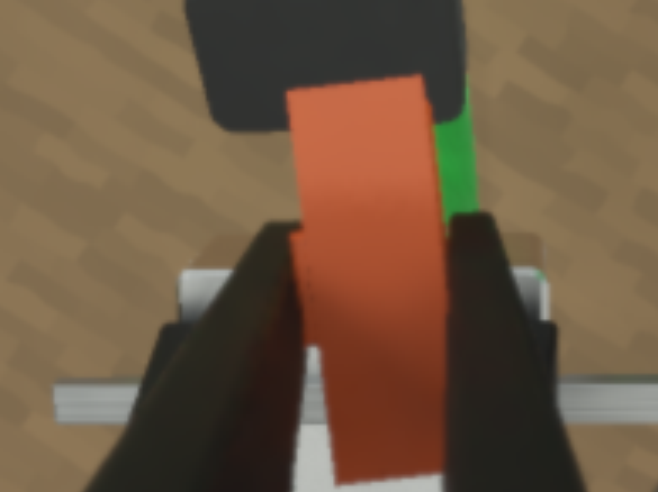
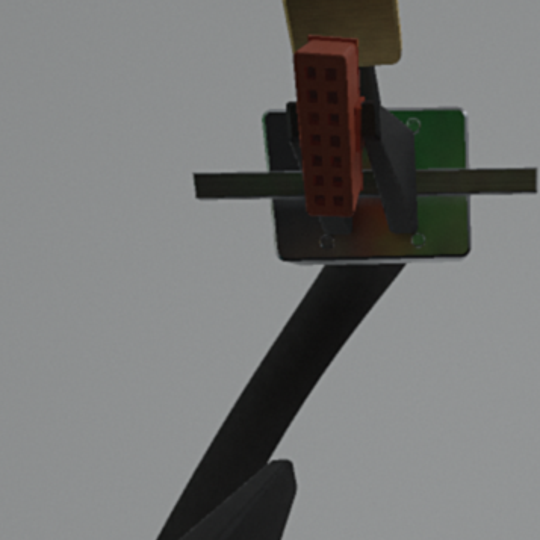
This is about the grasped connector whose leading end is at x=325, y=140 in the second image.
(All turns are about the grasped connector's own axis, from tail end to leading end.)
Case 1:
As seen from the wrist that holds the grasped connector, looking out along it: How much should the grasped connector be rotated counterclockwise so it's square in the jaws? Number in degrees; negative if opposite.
-4
